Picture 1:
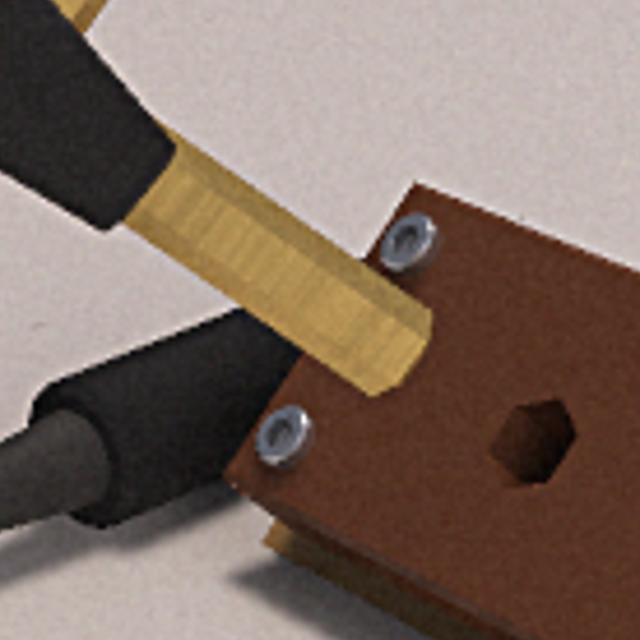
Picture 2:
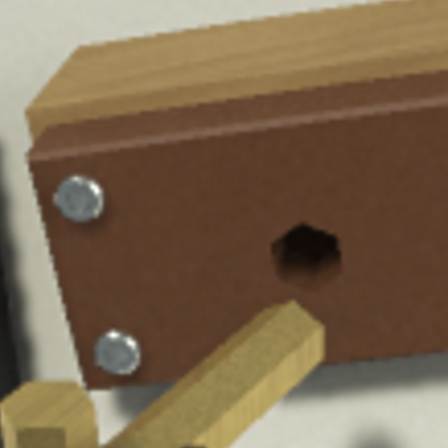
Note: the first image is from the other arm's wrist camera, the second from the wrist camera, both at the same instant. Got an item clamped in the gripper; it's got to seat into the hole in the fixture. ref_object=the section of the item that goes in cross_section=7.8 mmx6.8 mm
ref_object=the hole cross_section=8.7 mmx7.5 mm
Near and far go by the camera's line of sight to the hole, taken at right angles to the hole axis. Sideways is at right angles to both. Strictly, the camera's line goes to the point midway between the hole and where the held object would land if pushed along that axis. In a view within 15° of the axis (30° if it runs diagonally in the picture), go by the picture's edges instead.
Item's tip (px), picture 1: (406, 357)
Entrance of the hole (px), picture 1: (531, 443)
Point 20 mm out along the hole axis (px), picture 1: (385, 323)
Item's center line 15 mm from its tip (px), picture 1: (248, 247)
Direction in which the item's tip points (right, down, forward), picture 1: [0.80, 0.54, 0.27]
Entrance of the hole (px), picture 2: (307, 258)
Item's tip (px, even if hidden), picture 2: (295, 332)
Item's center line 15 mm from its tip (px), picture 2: (215, 404)
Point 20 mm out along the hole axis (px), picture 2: (290, 340)
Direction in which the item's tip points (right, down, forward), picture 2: [0.50, -0.42, 0.76]
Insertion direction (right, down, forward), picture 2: [0.08, -0.41, 0.91]
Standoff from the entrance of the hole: 16 mm
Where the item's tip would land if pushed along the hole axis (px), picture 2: (309, 266)
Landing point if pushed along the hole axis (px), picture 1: (525, 454)
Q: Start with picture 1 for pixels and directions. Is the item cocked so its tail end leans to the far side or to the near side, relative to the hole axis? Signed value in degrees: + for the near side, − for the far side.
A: -25
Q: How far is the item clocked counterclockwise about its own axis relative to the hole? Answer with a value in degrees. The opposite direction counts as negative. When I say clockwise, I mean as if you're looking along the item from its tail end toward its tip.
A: -10
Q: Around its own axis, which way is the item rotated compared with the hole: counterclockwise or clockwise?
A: Clockwise
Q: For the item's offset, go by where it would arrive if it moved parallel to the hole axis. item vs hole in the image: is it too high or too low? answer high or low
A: low
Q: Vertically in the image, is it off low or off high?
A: Low
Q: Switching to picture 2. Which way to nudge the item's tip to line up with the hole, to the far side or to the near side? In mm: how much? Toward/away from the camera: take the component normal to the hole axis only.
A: Near side, 1 mm
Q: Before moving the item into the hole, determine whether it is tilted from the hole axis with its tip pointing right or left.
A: Right
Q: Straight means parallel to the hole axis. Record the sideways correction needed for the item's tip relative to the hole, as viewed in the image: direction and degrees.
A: Left, 24°
